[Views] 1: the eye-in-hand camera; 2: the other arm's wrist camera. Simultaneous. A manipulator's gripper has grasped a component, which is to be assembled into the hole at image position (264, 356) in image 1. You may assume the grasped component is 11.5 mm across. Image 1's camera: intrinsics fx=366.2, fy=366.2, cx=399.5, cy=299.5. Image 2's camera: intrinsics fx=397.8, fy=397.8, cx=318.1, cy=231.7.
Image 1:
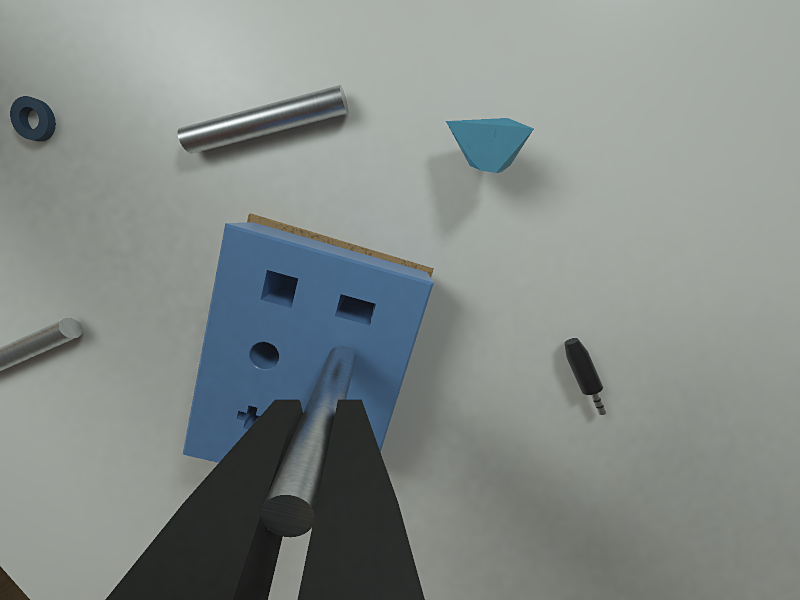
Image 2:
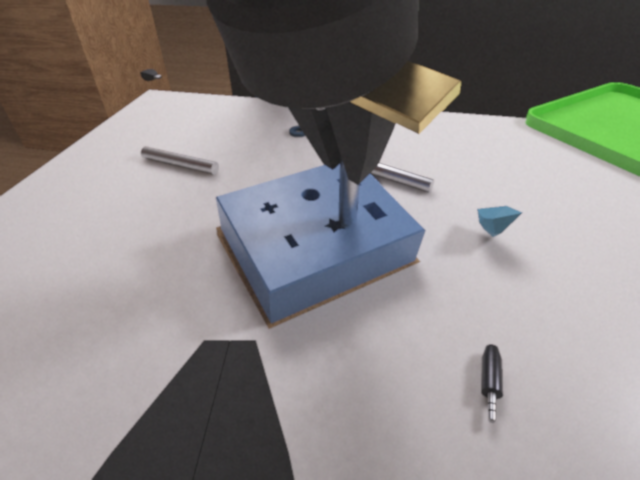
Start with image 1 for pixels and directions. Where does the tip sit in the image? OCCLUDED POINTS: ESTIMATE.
(342,358)
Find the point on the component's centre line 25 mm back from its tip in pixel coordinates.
(331,390)
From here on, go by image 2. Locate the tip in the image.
(347,217)
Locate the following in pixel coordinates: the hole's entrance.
(310,194)
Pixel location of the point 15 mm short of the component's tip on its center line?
(348,200)
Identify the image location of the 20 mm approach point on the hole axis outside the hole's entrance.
(311,170)
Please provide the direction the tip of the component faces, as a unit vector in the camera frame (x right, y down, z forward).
[0.02, 0.67, 0.74]
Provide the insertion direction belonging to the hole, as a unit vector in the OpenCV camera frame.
[-0.05, 0.69, 0.72]
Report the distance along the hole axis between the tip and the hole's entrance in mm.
2.4 mm
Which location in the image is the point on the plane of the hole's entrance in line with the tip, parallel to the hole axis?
(347,220)
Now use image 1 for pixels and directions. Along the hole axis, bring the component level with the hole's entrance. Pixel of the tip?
(342,356)
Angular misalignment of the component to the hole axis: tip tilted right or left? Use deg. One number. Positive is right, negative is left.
1
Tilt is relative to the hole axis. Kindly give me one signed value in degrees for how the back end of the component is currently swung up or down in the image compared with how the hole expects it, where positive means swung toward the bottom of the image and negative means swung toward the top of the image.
+4°
